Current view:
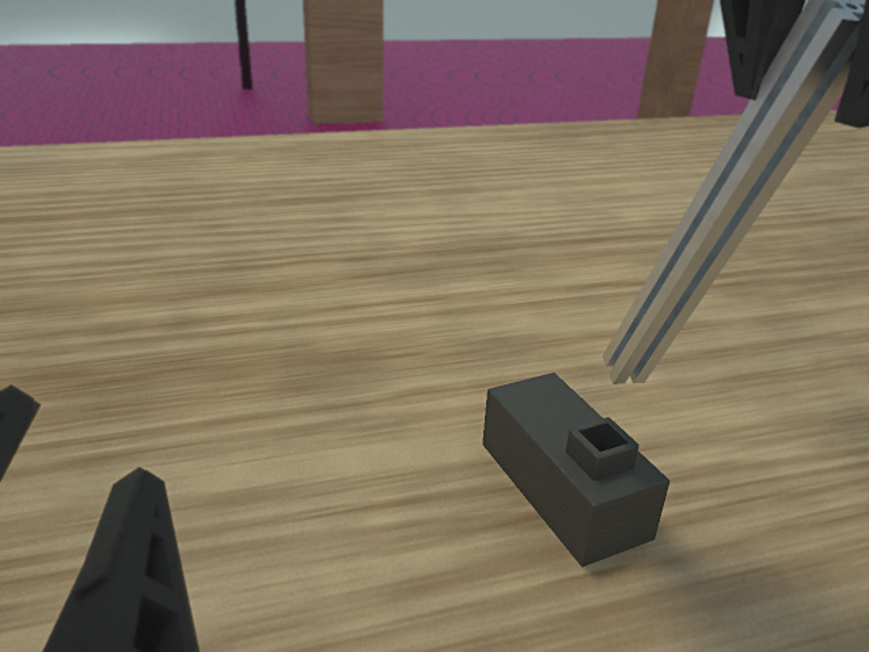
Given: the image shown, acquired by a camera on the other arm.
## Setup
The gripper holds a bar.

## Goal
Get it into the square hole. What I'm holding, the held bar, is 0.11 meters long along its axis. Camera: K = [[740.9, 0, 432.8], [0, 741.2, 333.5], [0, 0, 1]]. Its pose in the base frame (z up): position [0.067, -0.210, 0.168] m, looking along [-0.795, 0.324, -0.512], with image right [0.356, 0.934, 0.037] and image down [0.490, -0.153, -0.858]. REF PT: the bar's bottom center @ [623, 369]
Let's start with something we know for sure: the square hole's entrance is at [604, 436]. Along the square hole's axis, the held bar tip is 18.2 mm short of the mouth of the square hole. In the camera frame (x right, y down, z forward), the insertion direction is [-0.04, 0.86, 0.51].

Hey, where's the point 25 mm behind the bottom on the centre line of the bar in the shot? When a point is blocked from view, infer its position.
[658, 313]

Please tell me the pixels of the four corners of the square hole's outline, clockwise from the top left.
[579, 430], [607, 421], [629, 442], [600, 451]

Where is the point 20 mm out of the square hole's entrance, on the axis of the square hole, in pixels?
[615, 379]

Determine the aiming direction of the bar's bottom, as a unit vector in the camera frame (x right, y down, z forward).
[-0.17, 0.62, 0.76]

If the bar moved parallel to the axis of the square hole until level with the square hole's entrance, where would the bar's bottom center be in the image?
[613, 419]

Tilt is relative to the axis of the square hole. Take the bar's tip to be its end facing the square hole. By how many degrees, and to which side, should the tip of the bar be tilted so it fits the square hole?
13.7° to the right

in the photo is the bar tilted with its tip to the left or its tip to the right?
left

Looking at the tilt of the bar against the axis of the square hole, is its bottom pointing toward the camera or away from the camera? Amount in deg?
Away, 16.4°

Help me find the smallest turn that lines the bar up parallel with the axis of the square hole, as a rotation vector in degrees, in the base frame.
[1, -21, 0]

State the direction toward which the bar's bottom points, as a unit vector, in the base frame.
[-0.36, -0.01, -0.93]

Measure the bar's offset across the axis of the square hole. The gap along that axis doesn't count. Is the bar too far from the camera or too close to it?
Too far from the camera, by 9 mm.

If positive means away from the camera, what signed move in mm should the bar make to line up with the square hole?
-9 mm

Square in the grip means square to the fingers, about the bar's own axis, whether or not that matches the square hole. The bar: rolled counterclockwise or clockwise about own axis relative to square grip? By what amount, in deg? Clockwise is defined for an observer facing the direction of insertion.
Clockwise, 21.0°

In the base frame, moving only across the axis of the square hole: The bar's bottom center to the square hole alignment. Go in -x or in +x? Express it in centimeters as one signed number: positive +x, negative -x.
0.6

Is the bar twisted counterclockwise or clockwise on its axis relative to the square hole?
Clockwise

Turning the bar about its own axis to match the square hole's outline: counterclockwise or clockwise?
Counterclockwise
